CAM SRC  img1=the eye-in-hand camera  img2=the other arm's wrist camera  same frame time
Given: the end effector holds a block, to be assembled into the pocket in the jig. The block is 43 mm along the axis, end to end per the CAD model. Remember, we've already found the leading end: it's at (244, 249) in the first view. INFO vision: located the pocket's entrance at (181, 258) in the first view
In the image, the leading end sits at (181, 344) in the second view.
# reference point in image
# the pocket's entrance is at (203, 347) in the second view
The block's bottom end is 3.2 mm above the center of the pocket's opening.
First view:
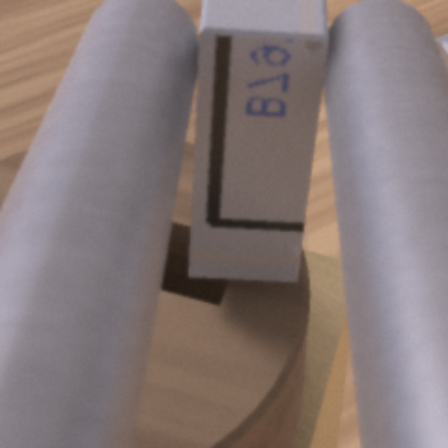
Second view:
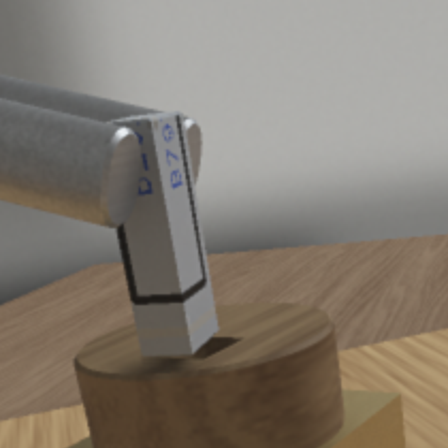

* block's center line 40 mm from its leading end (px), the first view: (263, 23)
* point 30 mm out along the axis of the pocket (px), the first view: (177, 102)
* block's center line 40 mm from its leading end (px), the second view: (142, 134)
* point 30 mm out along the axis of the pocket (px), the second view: (178, 200)
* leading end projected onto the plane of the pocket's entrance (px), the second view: (184, 360)
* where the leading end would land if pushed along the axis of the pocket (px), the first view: (243, 264)

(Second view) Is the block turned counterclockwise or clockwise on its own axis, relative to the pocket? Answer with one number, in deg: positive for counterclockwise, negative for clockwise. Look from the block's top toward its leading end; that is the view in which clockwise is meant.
+16

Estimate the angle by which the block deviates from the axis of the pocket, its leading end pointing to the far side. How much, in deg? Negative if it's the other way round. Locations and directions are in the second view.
+2

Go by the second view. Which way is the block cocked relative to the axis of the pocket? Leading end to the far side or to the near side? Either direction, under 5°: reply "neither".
neither

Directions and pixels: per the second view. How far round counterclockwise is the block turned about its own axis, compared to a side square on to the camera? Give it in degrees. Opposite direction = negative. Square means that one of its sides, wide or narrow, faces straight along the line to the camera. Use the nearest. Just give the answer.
-25

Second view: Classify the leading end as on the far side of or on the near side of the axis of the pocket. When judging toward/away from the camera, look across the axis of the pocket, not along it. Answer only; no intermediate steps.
near side
